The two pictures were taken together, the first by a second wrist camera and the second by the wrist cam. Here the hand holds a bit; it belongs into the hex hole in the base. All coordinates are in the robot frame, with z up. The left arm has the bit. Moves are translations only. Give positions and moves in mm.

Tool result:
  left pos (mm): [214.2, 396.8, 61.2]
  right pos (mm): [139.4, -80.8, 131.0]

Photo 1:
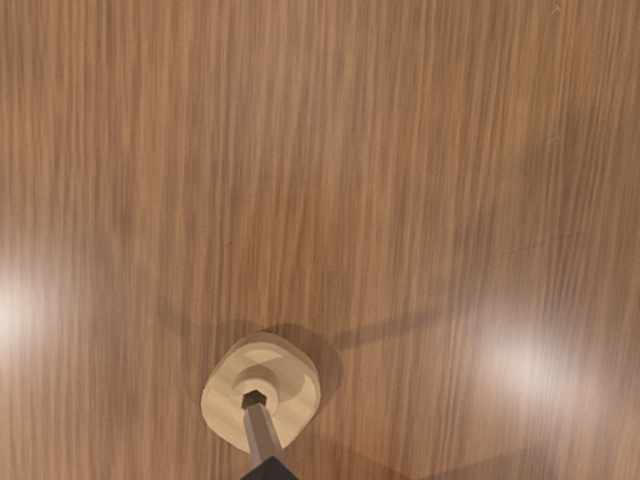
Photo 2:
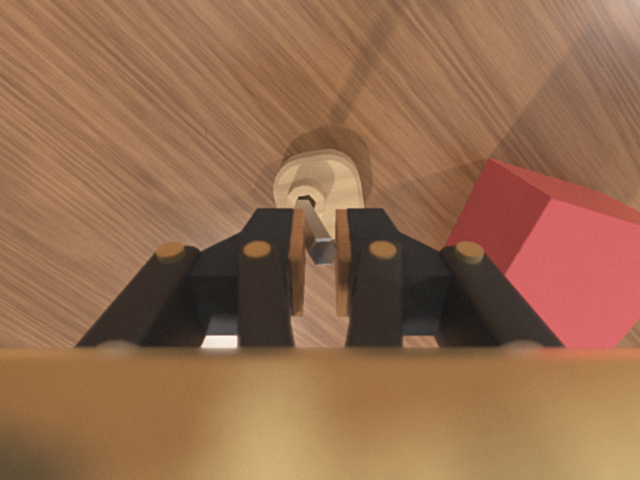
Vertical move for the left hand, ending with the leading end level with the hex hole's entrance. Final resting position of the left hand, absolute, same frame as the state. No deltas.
[214.2, 396.8, 53.7]
